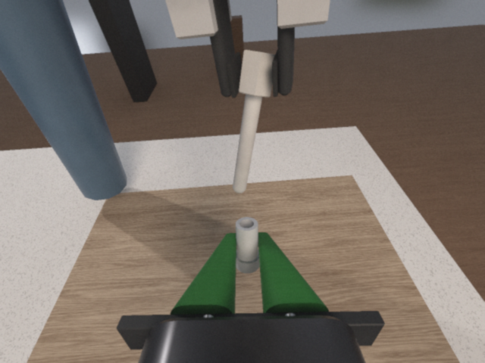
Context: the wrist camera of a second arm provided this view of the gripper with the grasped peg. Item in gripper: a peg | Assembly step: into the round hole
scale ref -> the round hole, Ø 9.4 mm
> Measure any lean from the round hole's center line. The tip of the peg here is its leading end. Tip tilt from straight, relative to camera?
5° away from the camera.
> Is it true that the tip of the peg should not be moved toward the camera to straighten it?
No
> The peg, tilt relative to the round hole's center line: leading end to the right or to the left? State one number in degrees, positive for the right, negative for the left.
-10
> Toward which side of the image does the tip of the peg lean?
Left
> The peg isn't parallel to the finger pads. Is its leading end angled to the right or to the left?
Left
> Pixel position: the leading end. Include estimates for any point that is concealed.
(238, 192)
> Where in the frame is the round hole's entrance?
(246, 223)
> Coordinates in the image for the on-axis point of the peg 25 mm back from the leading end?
(244, 153)
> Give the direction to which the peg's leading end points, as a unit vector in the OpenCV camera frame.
[-0.14, 0.86, 0.50]
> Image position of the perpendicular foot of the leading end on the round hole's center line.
(245, 191)
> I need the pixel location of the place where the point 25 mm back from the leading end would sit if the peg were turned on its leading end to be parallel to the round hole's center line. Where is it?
(237, 152)
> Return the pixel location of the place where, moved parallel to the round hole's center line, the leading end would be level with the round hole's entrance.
(239, 224)
